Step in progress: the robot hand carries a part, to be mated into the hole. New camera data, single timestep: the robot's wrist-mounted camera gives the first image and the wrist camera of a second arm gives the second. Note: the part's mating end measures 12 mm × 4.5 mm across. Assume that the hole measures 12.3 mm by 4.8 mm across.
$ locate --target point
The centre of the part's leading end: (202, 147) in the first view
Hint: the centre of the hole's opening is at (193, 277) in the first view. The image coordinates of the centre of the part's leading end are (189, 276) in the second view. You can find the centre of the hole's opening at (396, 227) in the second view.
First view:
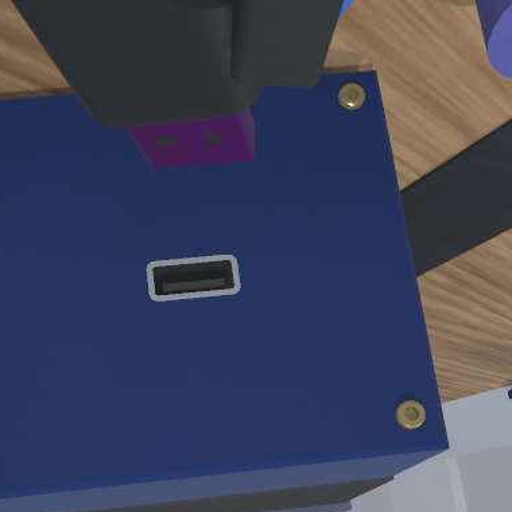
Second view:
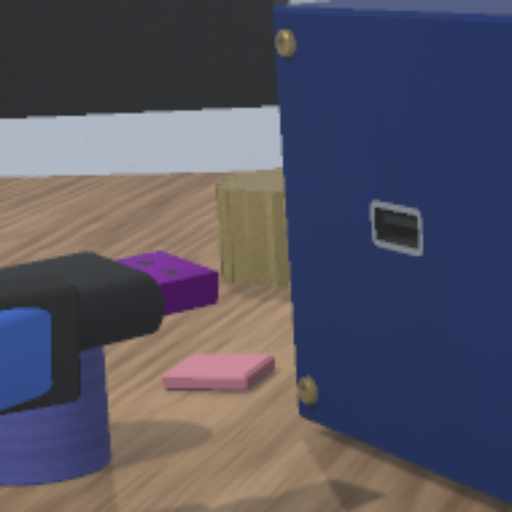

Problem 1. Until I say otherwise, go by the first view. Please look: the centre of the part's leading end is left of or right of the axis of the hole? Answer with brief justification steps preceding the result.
Tip at (202, 147), hole at (193, 277)
Gap along the axis ≈ 32.3 mm
Pushed straight in, it lands at (190, 263)
Its miss has a component of 4.6 px left
Scale that way ≈ 6.48 px/mm
Offset = 4.6 / 6.48 = 0.7 mm
Answer: Left
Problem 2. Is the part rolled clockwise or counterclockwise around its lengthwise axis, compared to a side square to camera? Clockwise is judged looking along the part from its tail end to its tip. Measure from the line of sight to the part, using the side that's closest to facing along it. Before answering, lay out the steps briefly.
Across its tip, its midline runs from (152, 152) to (254, 142)
Square to the camera, that would run from (156, 171) to (250, 122)
So it's rolled about 25° clockwise
Answer: Clockwise
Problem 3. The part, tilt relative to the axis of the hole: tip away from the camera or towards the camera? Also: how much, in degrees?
Away, 4°
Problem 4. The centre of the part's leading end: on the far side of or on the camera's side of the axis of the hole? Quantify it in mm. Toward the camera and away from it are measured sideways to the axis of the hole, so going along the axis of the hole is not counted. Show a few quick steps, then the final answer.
The first view: tip at (202, 147), hole at (193, 277)
The second view: tip at (189, 276), hole at (396, 227)
Let g be the gap along the axis, d the offset away from the first view's camera, and s the offset to the right in the first view
s ≈ -0.7 mm
In the first view it looks 14.7 mm out along the axis: 0.39 g + 0.92 d + 0.01 s = 14.7
In the second view it looks 28.3 mm out along the axis: 0.87 g + 0.2 d + 0.45 s = 28.3
Solving: g = 32.4 mm, d = 2.3 mm
Answer: Far side, 2.3 mm
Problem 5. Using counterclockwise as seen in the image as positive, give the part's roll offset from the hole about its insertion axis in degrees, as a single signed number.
-9
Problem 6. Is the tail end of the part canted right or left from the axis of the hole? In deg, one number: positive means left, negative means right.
+17
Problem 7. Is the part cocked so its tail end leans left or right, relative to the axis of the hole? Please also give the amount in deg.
Left, 17°
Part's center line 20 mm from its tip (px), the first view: (150, 36)
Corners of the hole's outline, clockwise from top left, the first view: (152, 267), (230, 259), (234, 288), (155, 296)
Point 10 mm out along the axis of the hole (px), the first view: (196, 250)
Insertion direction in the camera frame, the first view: [-0.04, 0.22, 0.97]
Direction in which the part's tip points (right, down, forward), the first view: [0.25, 0.17, 0.95]
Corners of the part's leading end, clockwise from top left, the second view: (160, 249), (220, 271), (218, 304), (159, 281)
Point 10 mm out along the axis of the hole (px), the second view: (333, 237)
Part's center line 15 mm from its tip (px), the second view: (102, 295)
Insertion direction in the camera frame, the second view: [0.90, -0.09, 0.44]
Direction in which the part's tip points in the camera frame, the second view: [0.73, -0.08, 0.68]
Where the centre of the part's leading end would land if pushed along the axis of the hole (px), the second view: (398, 244)
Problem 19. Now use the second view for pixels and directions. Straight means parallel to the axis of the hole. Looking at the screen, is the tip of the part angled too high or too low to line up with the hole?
Too high
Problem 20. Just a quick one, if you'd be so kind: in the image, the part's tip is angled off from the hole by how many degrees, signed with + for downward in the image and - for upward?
-3°
